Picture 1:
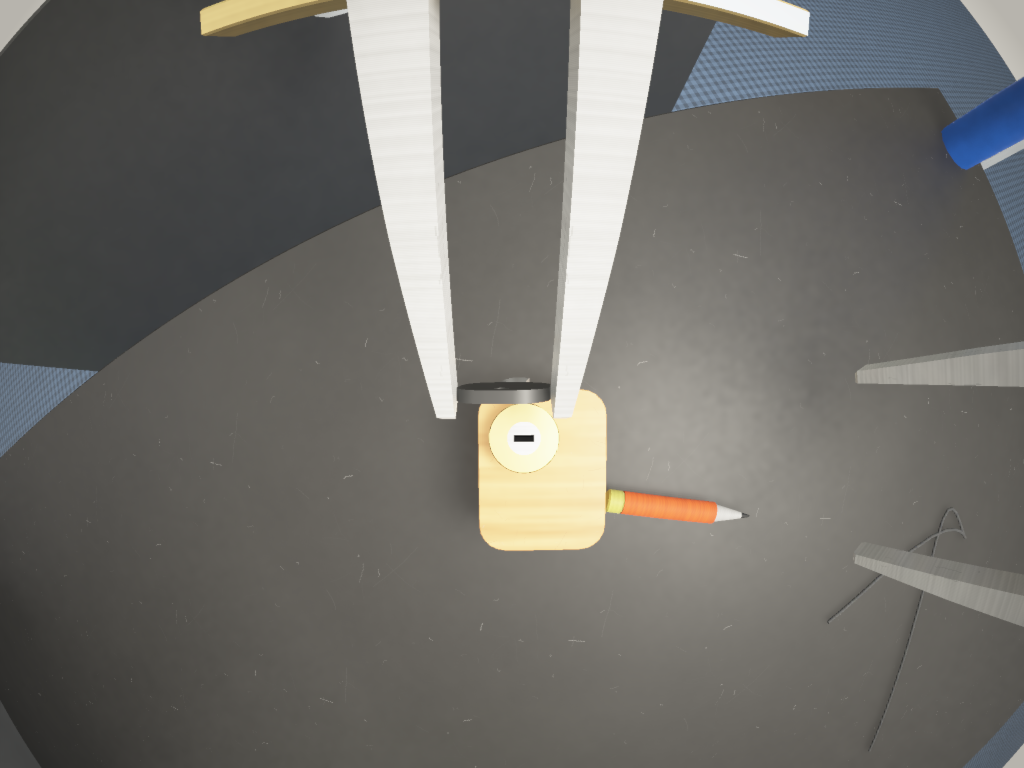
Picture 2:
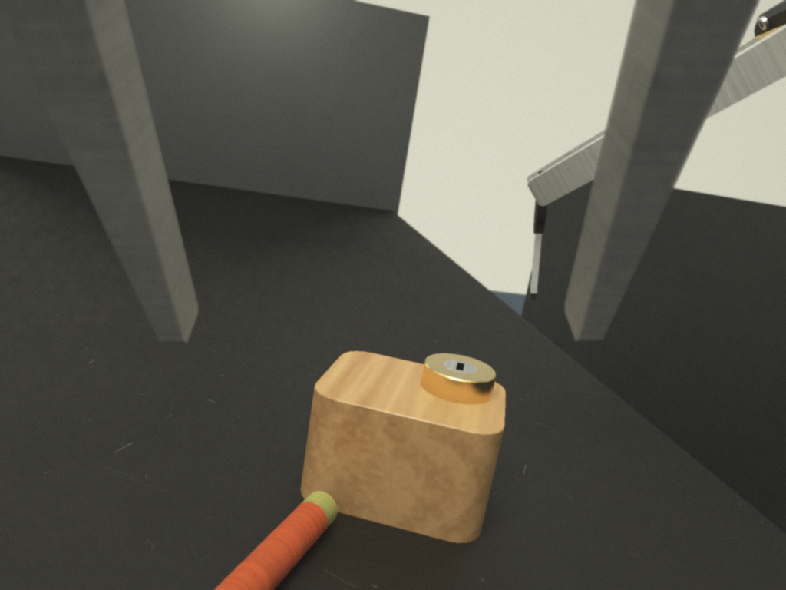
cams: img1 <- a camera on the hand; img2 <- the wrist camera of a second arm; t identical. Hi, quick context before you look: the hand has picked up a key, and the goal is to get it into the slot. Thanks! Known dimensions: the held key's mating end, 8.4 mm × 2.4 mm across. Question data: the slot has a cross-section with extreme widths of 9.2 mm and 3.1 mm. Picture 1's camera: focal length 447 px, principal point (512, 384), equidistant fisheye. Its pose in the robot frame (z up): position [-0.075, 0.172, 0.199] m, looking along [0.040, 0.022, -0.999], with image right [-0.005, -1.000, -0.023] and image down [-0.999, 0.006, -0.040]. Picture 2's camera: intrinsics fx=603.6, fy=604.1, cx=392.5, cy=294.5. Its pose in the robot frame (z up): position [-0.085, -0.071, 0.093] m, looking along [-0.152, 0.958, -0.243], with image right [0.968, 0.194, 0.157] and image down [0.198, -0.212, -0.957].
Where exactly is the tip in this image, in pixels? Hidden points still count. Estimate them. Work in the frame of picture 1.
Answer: (518, 380)

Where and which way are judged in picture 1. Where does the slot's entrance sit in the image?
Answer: (524, 438)

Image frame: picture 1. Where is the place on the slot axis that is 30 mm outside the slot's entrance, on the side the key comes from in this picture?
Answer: (524, 445)

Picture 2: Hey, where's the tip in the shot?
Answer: (532, 299)

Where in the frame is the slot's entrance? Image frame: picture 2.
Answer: (460, 366)

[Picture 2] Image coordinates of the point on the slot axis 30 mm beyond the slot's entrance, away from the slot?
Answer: (473, 298)

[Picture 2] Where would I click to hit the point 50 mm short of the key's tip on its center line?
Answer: (543, 173)

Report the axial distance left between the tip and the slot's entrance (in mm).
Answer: 34.0 mm

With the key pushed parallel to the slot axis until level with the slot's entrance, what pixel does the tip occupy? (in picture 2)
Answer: (515, 376)

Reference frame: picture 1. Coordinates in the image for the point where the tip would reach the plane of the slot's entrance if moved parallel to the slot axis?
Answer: (518, 384)

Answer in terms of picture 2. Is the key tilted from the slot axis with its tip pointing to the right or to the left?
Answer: right

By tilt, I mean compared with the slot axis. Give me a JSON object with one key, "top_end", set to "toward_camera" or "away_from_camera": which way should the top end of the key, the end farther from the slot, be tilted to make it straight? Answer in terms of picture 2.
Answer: {"top_end": "toward_camera"}

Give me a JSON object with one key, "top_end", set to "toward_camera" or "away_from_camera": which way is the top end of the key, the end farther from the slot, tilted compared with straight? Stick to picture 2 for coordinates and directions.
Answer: {"top_end": "away_from_camera"}

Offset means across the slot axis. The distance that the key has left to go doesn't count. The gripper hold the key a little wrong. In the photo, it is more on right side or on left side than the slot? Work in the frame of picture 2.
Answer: Right side

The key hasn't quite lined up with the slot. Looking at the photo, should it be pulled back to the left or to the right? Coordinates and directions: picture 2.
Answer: It should be pulled back to the left.

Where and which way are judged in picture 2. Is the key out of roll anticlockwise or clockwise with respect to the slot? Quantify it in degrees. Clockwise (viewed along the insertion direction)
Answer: 0 degrees

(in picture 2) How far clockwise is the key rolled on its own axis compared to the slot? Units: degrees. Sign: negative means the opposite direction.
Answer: 0

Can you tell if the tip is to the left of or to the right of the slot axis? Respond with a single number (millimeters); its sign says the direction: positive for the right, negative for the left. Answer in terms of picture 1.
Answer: -2.2

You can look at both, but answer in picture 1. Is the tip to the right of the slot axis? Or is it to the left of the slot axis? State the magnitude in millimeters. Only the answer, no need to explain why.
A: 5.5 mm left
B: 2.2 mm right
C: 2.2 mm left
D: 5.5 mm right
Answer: C
